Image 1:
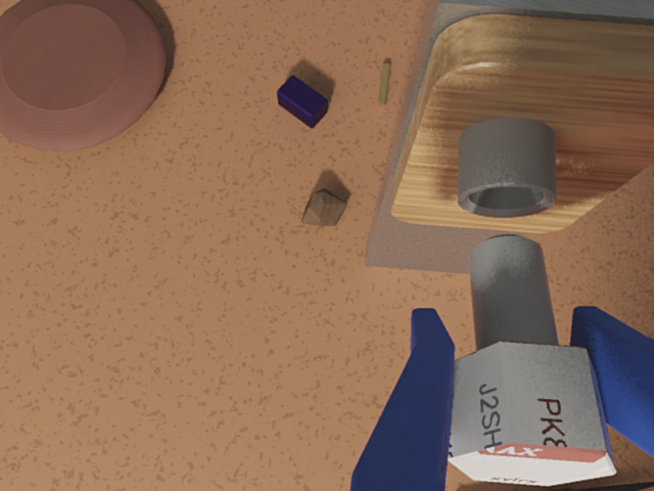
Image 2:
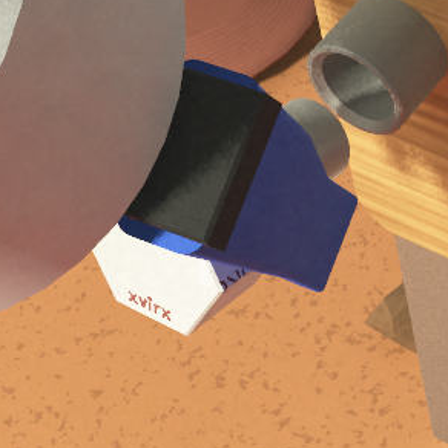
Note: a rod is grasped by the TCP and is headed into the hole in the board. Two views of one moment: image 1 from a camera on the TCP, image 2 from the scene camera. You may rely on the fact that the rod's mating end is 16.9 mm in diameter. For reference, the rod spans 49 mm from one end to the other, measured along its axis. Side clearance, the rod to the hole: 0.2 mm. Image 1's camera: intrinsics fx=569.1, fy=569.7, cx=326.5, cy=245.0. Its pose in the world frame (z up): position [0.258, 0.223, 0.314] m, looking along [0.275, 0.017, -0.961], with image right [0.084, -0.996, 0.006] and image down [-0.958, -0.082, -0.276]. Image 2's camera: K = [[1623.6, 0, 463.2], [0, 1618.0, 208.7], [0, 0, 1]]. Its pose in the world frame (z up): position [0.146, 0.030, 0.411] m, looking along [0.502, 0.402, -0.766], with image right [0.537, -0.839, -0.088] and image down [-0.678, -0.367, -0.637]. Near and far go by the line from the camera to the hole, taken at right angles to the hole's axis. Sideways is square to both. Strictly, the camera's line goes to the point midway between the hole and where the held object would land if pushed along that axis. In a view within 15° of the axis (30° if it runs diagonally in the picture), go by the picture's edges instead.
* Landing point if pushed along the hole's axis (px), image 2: (354, 95)
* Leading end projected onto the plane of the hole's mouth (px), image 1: (504, 204)
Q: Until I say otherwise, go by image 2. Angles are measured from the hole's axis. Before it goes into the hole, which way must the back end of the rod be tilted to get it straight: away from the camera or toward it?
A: The back end must be tilted 15° away from the camera.
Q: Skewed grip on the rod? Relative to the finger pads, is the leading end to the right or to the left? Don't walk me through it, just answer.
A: Right
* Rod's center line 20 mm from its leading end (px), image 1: (513, 326)
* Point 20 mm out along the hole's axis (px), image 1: (505, 284)
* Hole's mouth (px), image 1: (505, 202)
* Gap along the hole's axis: 11.4 mm
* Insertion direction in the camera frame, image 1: [0.08, -0.96, 0.28]
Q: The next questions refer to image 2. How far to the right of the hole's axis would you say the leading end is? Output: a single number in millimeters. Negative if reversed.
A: 0.6
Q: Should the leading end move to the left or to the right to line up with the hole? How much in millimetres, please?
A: 0.6 mm left
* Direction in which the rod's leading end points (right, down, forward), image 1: [0.07, -0.83, 0.55]
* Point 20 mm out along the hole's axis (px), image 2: (292, 160)
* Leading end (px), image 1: (504, 249)
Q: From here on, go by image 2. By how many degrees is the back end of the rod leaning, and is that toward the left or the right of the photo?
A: 9°, toward the left.
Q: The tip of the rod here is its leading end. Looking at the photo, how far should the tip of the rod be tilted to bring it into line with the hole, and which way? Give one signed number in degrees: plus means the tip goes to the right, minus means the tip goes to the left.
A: -9°
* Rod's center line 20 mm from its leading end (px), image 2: (255, 180)
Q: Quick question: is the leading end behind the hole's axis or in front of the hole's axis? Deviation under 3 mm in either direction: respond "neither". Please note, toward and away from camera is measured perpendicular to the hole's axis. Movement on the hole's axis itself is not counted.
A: neither
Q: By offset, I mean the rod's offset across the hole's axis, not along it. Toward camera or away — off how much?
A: 0.9 mm away from the camera.
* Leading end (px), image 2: (320, 134)
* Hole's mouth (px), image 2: (353, 92)
